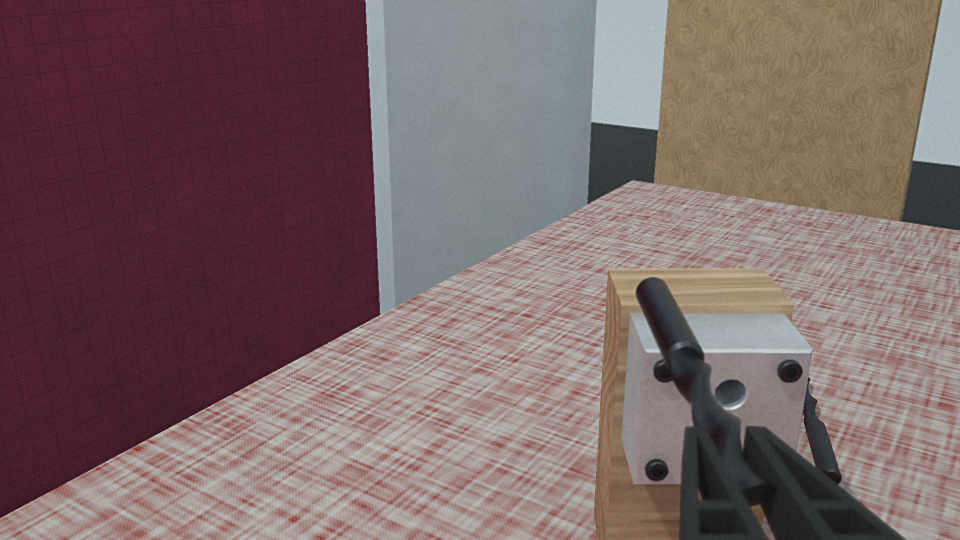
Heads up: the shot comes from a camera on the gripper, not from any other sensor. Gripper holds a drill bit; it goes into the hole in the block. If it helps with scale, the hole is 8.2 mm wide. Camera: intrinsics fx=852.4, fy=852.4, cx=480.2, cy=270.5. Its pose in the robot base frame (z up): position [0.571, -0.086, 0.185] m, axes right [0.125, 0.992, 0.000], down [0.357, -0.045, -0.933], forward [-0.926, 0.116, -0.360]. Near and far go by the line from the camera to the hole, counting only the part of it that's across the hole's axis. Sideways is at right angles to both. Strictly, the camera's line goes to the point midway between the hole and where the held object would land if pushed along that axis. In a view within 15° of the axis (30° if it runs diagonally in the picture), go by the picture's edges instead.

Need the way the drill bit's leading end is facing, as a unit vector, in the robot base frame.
[-0.99, 0.12, 0.00]
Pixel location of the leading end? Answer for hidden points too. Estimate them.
[651, 291]
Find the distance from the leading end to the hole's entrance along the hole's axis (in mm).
7 mm
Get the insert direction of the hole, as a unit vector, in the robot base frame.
[-0.99, 0.13, 0.00]
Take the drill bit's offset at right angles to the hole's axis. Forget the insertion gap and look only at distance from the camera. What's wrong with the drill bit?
Too close to the camera.
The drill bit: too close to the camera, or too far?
Too close
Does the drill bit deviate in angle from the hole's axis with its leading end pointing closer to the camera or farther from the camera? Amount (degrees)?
0°
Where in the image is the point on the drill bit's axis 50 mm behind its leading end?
[703, 395]
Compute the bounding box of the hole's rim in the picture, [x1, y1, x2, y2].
[714, 380, 746, 408]
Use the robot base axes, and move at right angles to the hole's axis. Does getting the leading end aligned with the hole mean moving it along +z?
No
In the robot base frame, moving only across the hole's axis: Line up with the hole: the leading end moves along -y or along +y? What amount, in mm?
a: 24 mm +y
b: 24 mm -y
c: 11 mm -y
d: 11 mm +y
a
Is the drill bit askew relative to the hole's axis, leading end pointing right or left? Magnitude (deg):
0°
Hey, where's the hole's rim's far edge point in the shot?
[736, 406]
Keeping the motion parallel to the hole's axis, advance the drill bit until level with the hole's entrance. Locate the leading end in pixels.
[646, 279]
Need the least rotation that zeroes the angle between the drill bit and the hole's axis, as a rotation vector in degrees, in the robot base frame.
[0, 0, 0]
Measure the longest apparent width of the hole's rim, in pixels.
32 px
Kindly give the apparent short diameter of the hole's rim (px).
27 px
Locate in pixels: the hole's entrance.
[730, 394]
